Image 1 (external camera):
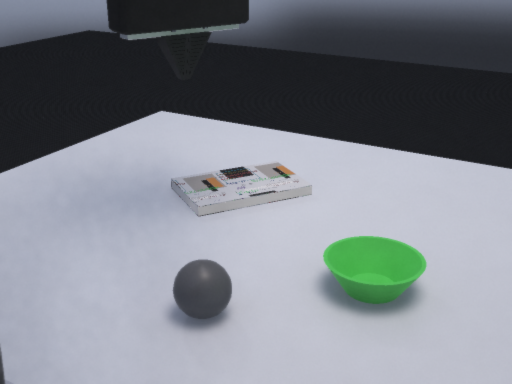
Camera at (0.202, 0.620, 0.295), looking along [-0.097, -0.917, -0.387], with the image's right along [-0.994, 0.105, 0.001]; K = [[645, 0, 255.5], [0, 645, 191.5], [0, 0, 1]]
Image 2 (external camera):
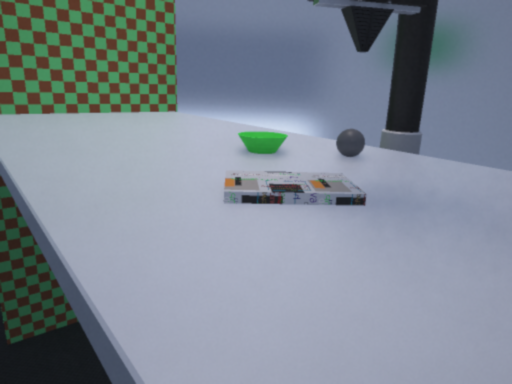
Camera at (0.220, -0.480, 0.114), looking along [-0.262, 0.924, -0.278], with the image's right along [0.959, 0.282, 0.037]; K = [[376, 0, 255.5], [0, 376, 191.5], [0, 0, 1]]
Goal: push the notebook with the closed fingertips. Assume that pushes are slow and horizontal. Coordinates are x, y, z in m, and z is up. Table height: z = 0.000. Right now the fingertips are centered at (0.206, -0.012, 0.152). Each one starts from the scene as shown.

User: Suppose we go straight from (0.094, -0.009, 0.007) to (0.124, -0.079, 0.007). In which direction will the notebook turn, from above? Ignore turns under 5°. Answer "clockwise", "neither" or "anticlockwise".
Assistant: anticlockwise

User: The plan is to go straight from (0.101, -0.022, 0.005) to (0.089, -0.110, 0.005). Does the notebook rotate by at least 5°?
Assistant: Yes.

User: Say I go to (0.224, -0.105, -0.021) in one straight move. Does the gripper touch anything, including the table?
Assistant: Yes

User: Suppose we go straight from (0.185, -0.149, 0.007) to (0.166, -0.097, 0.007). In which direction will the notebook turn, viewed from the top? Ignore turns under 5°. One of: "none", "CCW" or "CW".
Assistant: CCW

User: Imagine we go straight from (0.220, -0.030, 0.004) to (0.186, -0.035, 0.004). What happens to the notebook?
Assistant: It slides, and turns counterclockwise by about 10° (seen from above).

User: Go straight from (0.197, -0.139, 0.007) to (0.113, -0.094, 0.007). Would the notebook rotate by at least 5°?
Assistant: Yes

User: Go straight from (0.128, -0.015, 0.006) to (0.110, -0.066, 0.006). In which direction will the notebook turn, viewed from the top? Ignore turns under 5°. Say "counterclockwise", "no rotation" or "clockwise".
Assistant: counterclockwise

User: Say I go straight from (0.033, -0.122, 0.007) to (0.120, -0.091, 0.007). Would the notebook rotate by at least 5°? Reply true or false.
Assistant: false

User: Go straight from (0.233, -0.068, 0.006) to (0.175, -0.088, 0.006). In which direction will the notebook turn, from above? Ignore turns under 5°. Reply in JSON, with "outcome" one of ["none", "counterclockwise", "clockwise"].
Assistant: {"outcome": "clockwise"}

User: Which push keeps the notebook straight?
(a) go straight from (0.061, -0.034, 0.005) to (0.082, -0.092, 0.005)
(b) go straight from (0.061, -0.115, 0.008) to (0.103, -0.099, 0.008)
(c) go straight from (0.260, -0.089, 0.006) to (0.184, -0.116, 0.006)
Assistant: (b)
